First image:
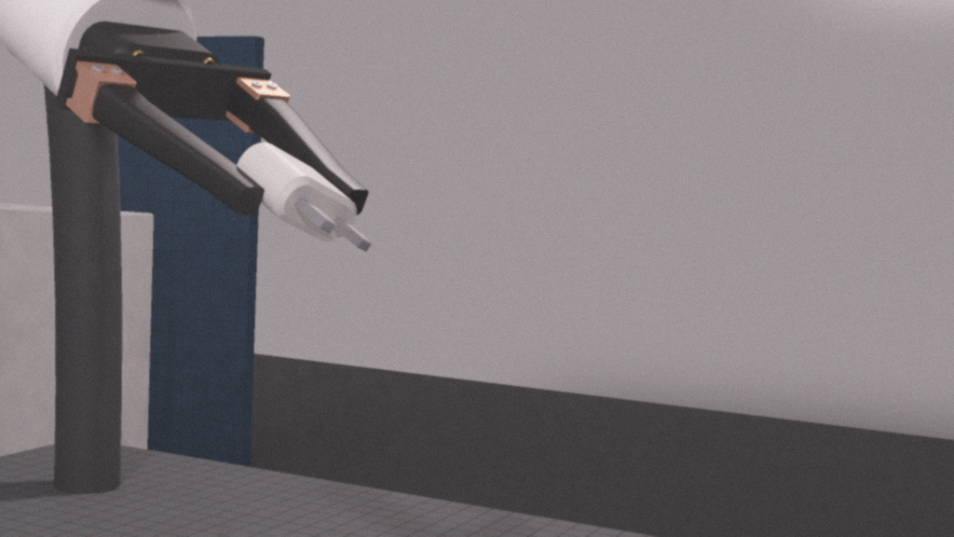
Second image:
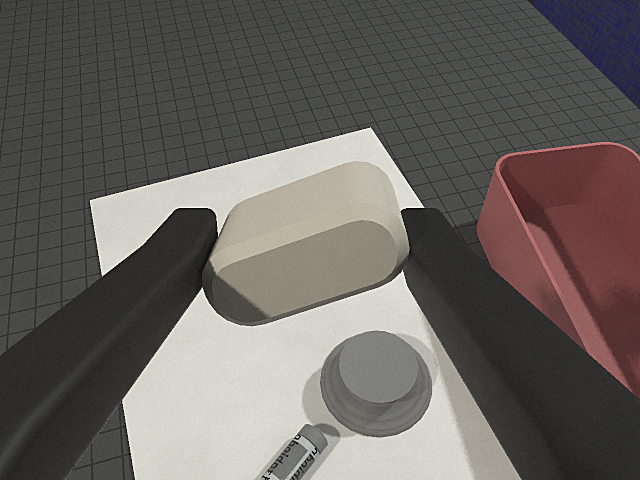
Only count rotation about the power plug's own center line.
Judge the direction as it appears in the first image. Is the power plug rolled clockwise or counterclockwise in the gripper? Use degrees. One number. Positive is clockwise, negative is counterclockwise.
21
